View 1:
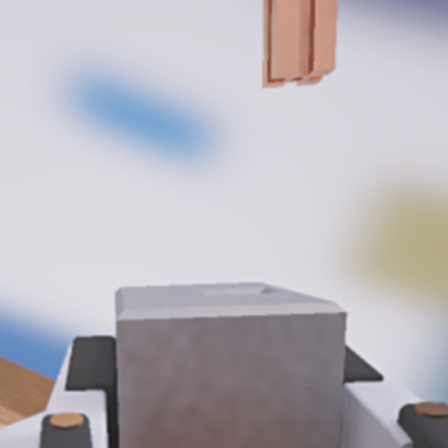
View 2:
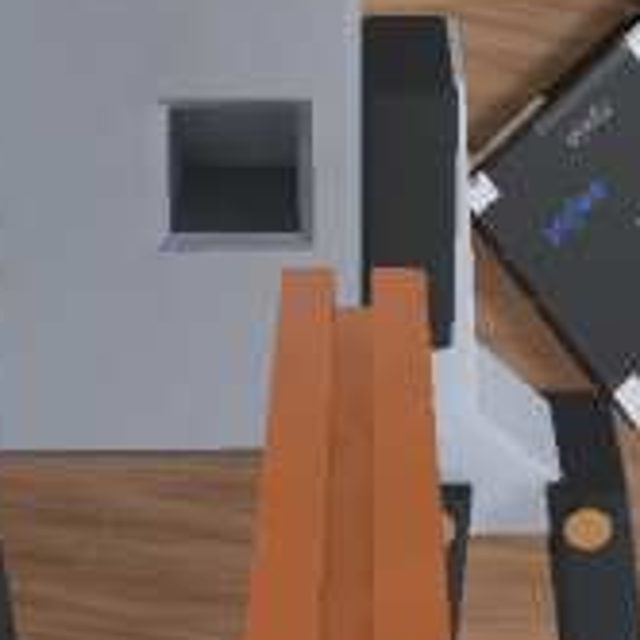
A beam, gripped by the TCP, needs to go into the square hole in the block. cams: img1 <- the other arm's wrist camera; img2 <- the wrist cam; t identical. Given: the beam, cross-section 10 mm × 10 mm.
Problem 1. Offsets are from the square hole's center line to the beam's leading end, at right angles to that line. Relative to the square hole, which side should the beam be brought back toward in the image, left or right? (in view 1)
Left
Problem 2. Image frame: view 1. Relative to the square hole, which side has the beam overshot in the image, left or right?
Right
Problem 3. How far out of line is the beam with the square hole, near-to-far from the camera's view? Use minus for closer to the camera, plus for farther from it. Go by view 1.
+3 mm
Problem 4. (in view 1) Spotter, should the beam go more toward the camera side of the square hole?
Yes
